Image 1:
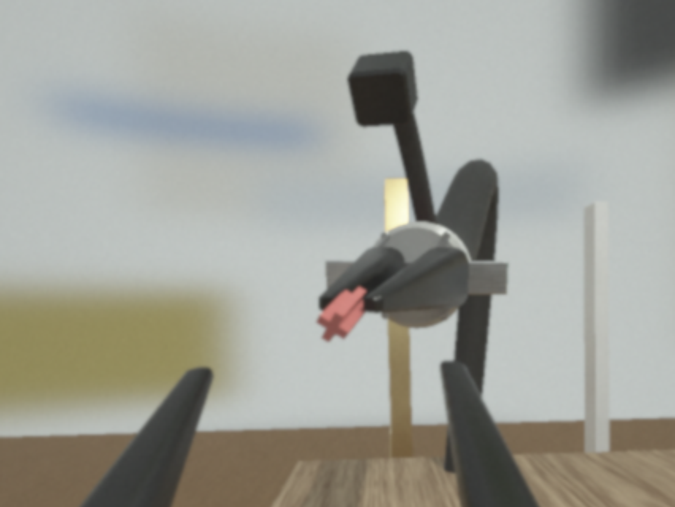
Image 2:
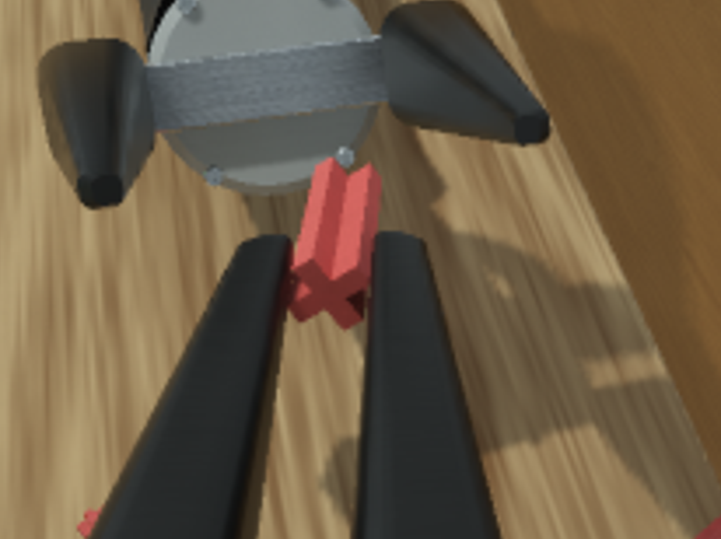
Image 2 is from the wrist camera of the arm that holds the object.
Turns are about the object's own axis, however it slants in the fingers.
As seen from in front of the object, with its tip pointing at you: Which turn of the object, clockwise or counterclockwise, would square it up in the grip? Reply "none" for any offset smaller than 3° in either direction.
Counterclockwise

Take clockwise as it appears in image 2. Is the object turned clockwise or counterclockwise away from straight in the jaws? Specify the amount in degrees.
31° counterclockwise

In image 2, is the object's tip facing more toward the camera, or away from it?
Away
